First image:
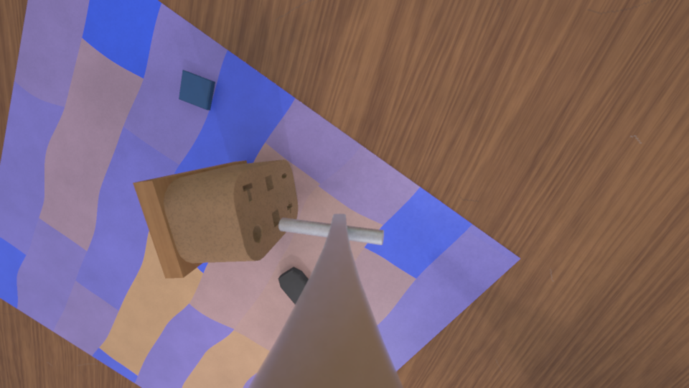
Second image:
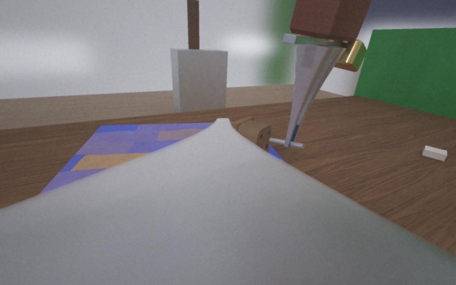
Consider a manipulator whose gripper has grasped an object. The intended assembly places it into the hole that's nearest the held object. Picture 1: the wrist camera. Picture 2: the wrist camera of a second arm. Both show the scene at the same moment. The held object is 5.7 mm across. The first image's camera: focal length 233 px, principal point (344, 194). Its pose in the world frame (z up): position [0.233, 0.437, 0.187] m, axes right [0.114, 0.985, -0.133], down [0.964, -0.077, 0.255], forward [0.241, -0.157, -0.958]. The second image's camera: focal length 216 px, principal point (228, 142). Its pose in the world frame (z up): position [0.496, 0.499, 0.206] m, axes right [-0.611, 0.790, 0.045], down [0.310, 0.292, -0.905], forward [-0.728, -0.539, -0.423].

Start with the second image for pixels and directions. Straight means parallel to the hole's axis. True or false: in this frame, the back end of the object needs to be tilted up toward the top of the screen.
False
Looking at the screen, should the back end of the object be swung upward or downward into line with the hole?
downward
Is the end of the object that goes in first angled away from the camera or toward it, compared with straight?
away
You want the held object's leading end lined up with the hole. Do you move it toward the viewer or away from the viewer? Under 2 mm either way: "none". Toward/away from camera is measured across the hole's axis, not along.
Toward
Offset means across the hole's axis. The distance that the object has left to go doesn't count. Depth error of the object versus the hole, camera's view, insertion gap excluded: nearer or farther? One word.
farther
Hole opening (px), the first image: (258, 233)
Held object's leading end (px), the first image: (282, 224)
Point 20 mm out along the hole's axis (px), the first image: (301, 231)
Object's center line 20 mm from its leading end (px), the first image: (325, 230)
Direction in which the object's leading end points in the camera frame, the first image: [-0.96, -0.08, 0.28]
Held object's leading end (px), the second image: (270, 139)
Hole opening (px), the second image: (261, 137)
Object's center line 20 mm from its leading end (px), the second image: (284, 142)
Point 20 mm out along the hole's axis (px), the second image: (275, 141)
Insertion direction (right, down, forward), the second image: [-0.79, -0.29, 0.54]
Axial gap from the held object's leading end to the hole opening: 11 mm
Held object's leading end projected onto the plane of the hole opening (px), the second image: (262, 137)
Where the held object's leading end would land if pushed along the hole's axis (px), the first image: (258, 225)
